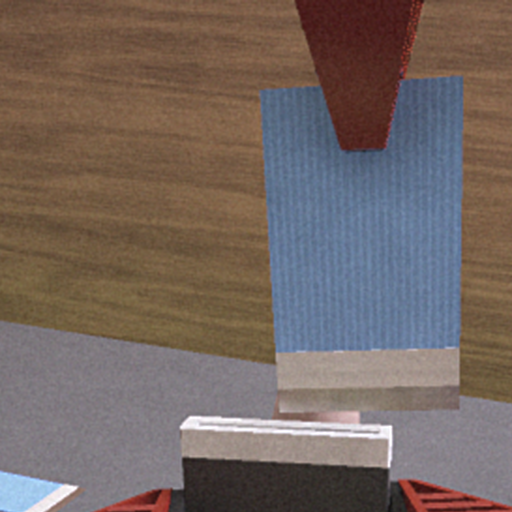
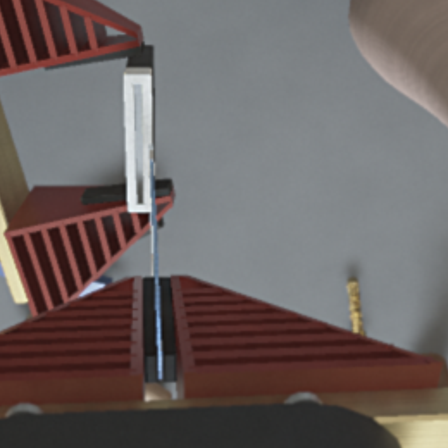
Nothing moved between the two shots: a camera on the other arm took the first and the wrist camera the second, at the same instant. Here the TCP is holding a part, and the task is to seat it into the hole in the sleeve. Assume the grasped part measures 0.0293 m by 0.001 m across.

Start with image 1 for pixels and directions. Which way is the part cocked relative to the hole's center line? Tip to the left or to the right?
Right
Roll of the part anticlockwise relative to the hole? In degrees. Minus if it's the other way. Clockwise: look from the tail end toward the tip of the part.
+1
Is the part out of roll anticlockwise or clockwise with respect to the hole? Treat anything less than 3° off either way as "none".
none
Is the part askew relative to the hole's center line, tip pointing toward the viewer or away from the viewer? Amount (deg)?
3° toward
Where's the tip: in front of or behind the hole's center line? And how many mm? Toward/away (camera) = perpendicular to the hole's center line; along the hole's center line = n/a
1.6 mm behind
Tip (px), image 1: [367, 410]
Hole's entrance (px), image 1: [286, 426]
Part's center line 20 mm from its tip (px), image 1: [364, 286]
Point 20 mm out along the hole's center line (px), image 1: [285, 304]
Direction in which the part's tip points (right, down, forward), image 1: [0.05, 0.95, 0.31]
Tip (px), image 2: [152, 202]
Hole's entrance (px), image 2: [138, 147]
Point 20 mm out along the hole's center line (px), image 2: [134, 185]
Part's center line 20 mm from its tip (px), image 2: [154, 240]
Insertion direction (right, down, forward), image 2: [0.01, -0.53, 0.85]
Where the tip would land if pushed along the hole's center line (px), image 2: [152, 197]
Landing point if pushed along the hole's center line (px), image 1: [367, 424]
